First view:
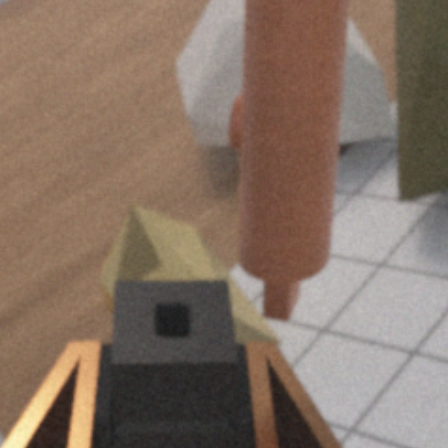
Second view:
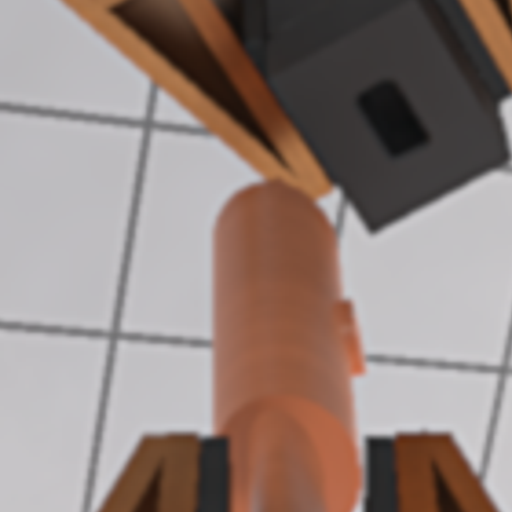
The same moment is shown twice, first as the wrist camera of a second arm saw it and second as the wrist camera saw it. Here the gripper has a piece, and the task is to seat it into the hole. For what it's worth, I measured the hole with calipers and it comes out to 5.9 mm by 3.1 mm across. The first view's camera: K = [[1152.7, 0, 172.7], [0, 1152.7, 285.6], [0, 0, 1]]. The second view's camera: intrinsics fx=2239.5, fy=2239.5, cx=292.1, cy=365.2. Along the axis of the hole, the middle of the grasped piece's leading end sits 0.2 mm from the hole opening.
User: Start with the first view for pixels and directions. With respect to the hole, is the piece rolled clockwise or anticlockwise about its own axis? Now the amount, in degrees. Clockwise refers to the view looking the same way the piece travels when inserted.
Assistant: Clockwise, 18.7°

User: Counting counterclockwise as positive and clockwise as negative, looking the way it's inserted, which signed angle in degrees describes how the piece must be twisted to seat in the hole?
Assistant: 18.7°

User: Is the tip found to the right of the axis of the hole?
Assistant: Yes

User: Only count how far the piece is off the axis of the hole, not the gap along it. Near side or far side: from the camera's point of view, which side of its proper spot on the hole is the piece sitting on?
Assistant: Far side

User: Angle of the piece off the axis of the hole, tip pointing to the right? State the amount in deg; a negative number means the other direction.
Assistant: 0.3

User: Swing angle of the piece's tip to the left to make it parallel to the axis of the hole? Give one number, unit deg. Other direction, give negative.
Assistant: 0.3
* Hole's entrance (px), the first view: [173, 319]
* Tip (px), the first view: [281, 306]
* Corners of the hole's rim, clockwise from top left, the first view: [157, 303], [187, 303], [189, 335], [157, 336]
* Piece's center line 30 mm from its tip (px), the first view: [296, 16]
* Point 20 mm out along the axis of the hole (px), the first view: [173, 135]
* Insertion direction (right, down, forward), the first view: [0.00, 0.85, 0.53]
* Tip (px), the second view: [273, 211]
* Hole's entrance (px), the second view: [392, 120]
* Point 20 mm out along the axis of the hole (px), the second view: [409, 254]
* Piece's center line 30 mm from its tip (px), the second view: [285, 442]
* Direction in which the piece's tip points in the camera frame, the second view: [-0.03, -0.53, 0.84]
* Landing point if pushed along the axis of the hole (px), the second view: [273, 210]
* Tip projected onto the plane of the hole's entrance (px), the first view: [281, 308]

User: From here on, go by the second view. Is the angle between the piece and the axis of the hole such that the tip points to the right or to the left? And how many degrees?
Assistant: Left, 0.8°
